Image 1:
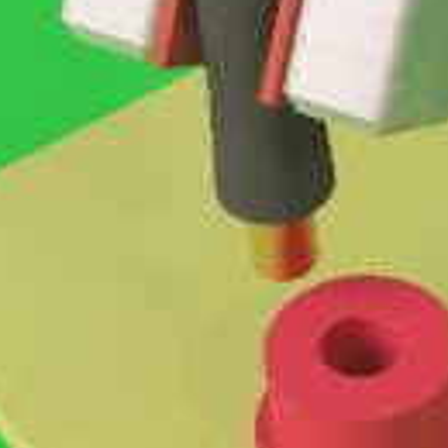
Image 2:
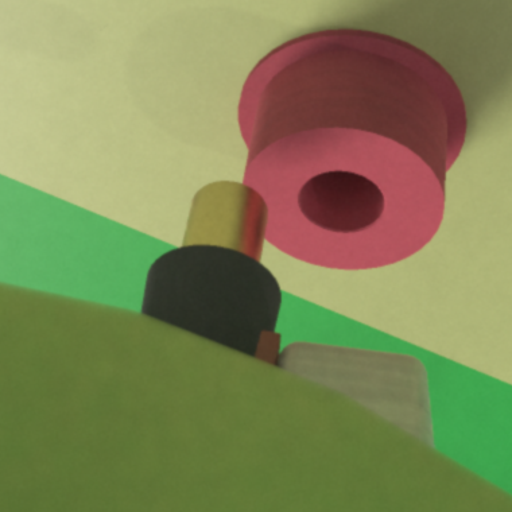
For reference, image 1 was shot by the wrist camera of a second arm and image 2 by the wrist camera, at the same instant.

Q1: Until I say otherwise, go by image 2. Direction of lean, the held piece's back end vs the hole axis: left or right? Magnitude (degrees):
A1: 0°
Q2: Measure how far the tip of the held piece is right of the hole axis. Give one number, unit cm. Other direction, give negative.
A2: -1.08
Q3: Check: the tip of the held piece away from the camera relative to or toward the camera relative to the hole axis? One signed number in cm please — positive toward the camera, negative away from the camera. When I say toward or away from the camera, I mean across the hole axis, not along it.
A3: +0.24
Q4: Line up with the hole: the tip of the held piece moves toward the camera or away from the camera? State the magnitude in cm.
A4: away, 0.24 cm
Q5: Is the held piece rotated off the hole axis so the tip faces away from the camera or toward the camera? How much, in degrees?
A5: 0°
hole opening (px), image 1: (361, 345)
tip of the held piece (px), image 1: (284, 257)
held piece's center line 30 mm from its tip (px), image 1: (257, 35)
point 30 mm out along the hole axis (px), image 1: (339, 125)
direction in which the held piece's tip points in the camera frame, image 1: [0.09, 0.81, 0.58]
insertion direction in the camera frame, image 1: [0.09, 0.81, 0.58]
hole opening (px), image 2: (341, 202)
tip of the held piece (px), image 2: (230, 206)
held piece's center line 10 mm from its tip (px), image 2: (214, 286)
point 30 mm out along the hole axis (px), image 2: (312, 460)
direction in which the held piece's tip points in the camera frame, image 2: [0.14, -0.66, 0.73]
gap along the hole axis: 0.52 cm
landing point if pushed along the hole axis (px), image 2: (237, 168)
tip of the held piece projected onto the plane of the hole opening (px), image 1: (289, 293)
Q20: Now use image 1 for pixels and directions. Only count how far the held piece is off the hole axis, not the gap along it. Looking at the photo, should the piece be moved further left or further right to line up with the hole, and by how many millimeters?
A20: Further right, 6.9 mm
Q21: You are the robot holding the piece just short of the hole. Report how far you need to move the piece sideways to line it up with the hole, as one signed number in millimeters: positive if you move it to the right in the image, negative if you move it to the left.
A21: +6.9 mm
